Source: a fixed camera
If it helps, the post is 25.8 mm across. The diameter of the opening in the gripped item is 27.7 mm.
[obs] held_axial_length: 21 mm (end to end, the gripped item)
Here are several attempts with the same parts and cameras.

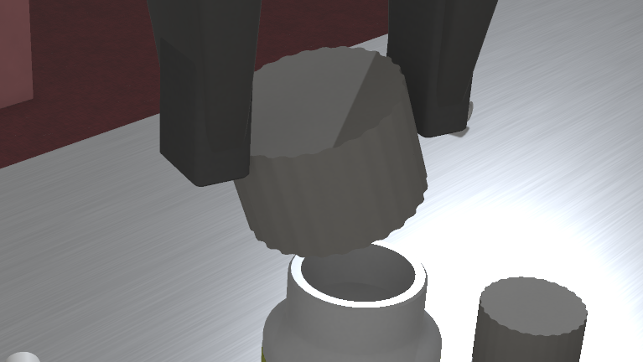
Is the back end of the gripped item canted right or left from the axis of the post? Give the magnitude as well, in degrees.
left, 16 deg

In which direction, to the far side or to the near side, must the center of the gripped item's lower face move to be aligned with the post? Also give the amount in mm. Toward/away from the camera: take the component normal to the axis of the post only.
far side, 2 mm

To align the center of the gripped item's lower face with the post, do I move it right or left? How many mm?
right, 5 mm
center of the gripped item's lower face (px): [337, 195]
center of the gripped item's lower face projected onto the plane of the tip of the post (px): [331, 274]
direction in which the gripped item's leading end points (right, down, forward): [0.20, 0.80, 0.56]

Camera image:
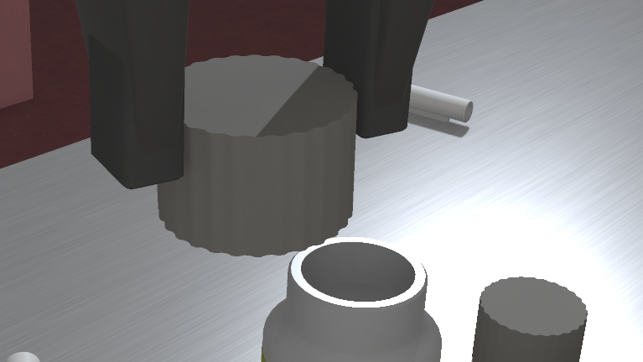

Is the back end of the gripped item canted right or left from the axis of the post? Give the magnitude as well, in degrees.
left, 2 deg

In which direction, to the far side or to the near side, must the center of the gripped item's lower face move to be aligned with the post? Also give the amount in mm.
far side, 11 mm

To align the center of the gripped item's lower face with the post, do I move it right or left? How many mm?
right, 19 mm
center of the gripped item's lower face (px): [256, 206]
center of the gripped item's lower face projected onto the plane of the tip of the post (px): [252, 297]
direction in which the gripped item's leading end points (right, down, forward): [-0.04, 0.90, 0.44]

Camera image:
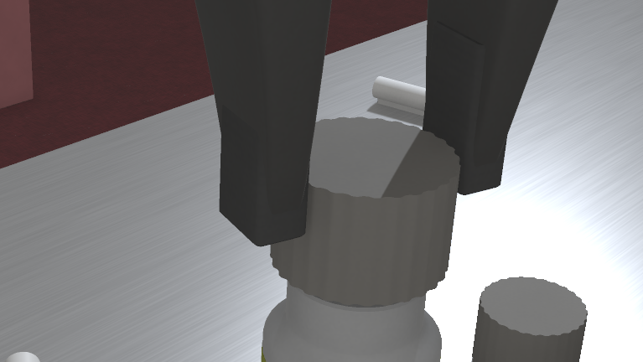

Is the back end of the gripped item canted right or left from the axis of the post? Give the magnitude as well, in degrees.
0 deg

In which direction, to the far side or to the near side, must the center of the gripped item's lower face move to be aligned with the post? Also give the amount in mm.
0 mm

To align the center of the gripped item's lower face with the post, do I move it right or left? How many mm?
0 mm
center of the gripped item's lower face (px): [359, 257]
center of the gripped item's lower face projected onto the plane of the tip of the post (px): [358, 270]
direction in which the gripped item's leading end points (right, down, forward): [-0.08, 0.91, 0.42]

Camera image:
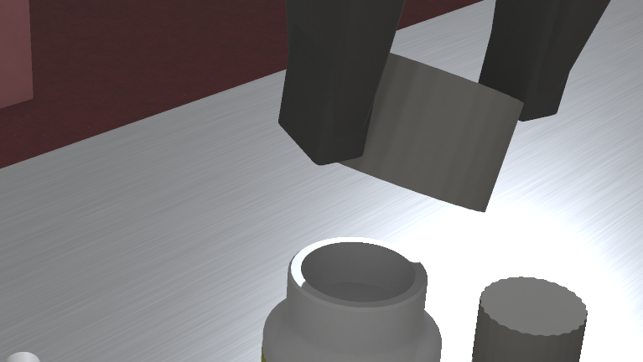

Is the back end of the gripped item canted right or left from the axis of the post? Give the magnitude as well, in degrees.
right, 14 deg

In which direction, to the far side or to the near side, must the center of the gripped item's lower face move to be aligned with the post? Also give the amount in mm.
near side, 5 mm

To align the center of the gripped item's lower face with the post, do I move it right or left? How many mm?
left, 6 mm
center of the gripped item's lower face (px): [400, 181]
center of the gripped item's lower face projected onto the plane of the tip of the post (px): [392, 259]
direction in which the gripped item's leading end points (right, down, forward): [-0.33, 0.94, 0.02]

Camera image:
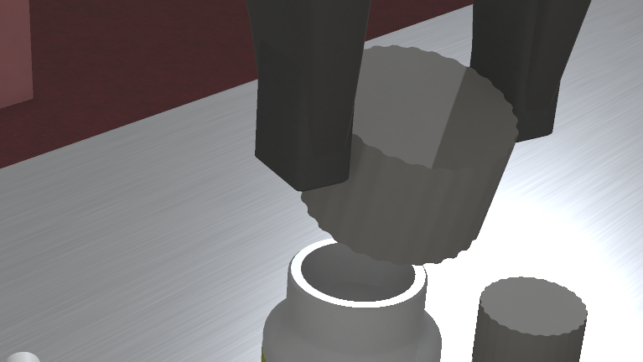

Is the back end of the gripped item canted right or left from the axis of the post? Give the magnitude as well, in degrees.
right, 10 deg

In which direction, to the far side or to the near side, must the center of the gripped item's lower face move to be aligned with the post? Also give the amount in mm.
far side, 6 mm

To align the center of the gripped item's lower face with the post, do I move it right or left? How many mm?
left, 5 mm
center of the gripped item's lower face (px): [391, 198]
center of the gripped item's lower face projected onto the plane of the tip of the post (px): [382, 289]
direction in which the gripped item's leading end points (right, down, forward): [-0.24, 0.76, 0.60]

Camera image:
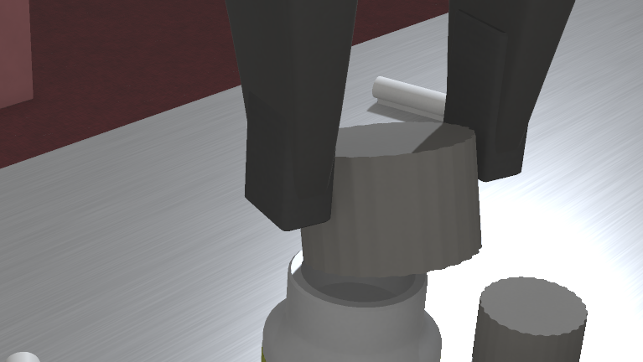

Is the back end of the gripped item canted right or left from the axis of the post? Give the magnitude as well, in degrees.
left, 9 deg

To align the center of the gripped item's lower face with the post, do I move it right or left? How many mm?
left, 6 mm
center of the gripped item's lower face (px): [392, 250]
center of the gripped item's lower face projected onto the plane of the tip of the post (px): [390, 273]
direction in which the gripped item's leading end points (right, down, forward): [0.07, 0.98, 0.18]

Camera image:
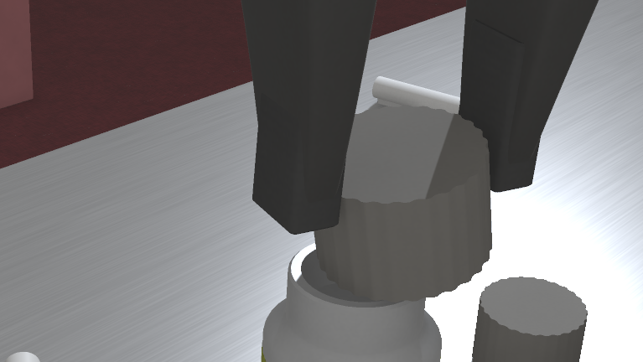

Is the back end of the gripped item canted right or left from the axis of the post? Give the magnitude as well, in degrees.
left, 9 deg

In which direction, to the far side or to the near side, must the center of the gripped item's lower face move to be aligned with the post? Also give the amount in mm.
near side, 4 mm

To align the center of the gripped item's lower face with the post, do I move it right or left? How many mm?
left, 8 mm
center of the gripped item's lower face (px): [404, 246]
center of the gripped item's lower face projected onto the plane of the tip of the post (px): [402, 262]
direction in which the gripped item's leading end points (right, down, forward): [0.08, 0.85, 0.52]

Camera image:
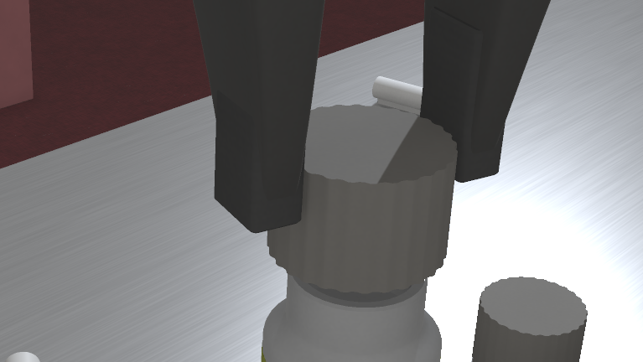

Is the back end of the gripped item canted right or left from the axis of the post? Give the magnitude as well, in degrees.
left, 1 deg

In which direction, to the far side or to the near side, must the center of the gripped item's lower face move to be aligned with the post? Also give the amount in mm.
far side, 1 mm

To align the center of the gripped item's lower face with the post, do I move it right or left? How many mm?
right, 1 mm
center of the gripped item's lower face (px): [357, 245]
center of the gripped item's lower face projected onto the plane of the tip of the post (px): [354, 272]
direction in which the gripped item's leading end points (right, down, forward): [-0.07, 0.91, 0.42]
